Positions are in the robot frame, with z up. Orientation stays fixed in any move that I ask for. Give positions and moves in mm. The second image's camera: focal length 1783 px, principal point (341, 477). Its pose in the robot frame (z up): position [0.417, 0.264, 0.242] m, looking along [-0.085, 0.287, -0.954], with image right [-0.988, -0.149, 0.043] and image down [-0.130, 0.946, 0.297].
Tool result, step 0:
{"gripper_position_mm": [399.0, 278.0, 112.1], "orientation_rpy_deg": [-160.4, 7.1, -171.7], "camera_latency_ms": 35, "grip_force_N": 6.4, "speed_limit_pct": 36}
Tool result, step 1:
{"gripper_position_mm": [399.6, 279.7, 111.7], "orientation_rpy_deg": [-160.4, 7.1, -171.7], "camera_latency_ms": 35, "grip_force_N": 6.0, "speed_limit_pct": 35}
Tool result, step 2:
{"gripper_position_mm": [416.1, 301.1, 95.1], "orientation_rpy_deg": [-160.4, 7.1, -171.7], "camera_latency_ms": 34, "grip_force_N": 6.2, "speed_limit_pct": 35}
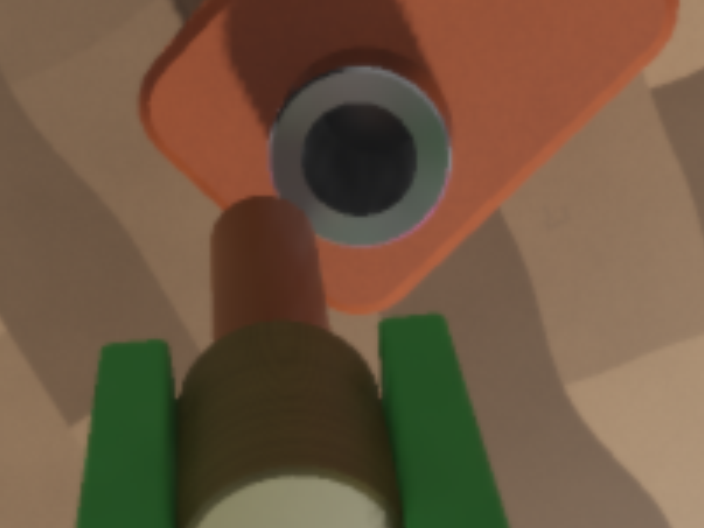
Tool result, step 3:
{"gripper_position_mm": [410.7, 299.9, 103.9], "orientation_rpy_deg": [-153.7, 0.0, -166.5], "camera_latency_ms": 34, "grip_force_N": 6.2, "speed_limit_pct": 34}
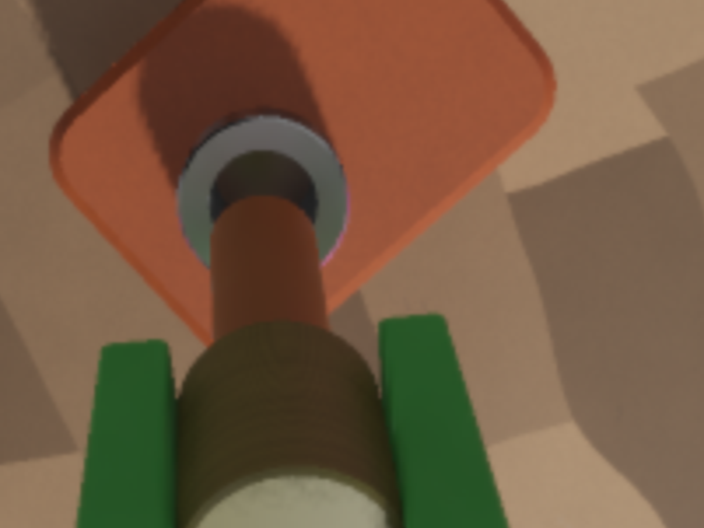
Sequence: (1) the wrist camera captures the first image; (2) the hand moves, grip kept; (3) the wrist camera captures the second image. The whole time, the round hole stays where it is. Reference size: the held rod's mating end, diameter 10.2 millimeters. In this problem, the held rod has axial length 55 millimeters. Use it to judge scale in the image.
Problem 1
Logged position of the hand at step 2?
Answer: [416.1, 301.1, 95.1]

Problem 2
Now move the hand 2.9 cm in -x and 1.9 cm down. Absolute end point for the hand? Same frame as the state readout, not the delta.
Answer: [381.7, 299.9, 84.9]
